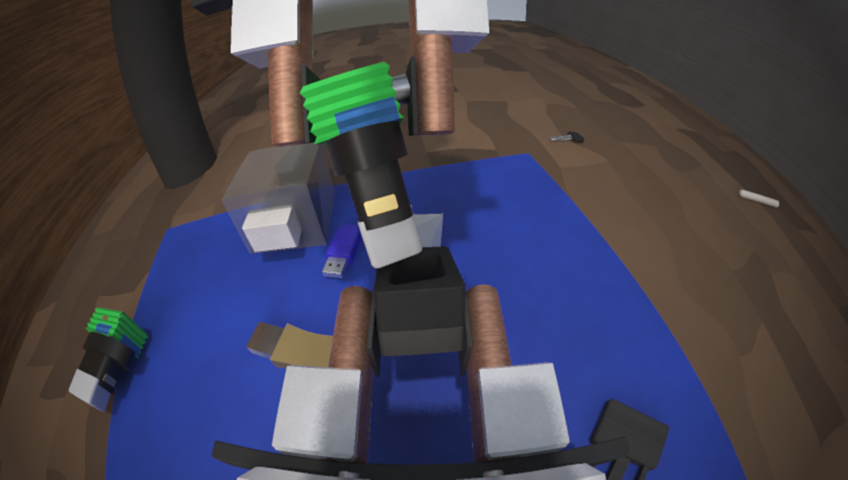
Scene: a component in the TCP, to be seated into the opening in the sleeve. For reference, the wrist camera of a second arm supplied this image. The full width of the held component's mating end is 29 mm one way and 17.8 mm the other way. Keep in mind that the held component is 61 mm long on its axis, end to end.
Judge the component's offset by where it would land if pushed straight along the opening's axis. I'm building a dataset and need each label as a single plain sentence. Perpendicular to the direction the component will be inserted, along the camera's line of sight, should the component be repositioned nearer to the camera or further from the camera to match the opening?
It should be repositioned nearer to the camera.
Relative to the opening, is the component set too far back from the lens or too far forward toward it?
Too far back from the lens, 6.1 mm.
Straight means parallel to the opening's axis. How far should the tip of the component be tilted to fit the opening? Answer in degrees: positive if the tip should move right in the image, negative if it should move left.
-13°
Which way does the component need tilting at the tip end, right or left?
Left
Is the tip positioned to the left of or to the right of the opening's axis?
Left
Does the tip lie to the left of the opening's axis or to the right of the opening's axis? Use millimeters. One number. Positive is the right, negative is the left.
-6.5
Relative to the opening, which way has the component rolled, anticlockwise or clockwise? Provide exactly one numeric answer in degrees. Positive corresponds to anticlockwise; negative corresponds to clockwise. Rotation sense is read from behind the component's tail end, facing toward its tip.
+2
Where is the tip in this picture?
(397, 249)
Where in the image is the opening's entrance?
(416, 265)
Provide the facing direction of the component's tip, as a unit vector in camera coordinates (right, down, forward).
[0.26, 0.91, 0.31]
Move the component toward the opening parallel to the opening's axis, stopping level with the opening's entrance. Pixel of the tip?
(397, 260)
